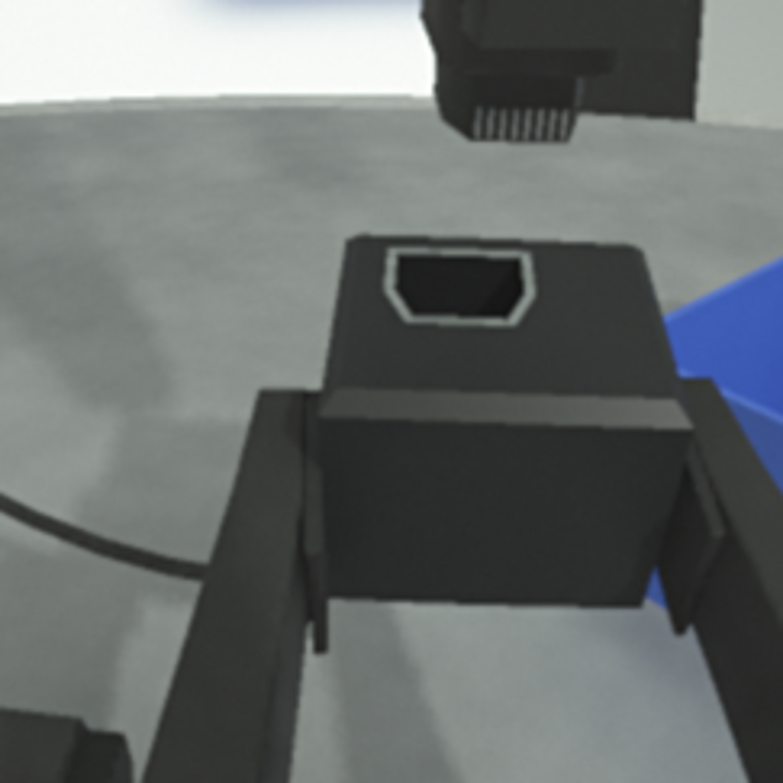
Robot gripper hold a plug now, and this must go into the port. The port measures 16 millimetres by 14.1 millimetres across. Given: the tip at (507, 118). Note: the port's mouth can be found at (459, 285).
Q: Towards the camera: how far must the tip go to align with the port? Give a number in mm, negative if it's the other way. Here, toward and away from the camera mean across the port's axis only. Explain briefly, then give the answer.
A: Tip at (507, 118), port at (459, 285)
Gap along the axis ≈ 21.6 mm
Pushed straight in, it lands at (496, 280)
Its miss has a component of 7.5 px away from the camera
Scale that way ≈ 4.48 px/mm
Offset = 7.5 / 4.48 = 1.7 mm
Answer: +1.7
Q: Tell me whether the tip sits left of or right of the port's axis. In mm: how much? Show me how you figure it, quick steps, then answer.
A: Tip at (507, 118), port at (459, 285)
Gap along the axis ≈ 21.6 mm
Pushed straight in, it lands at (496, 280)
Its miss has a component of 36.5 px right
Scale that way ≈ 8.19 px/mm
Offset = 36.5 / 8.19 = 4.5 mm
Answer: 4.5 mm right
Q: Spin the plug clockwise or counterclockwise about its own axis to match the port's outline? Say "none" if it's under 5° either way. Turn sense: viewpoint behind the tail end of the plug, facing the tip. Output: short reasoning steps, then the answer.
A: Across its tip, its midline runs from (439, 117) to (573, 120)
Matched to the port, that would run from (438, 113) to (575, 123)
So it's rolled about 7° counterclockwise
Answer: Clockwise
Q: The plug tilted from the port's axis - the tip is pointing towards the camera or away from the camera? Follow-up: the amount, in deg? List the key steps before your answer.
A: If it were straight, the plug would be seen about 66° from end-on
It's seen about 67° from end-on
Its tail end leans 67 - 66 = 1° away from the camera, so its tip points towards the camera
Answer: 1° towards
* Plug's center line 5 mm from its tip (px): (511, 76)
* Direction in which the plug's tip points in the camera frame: [-0.01, 0.77, 0.64]
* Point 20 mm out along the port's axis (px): (466, 135)
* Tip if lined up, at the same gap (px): (467, 121)
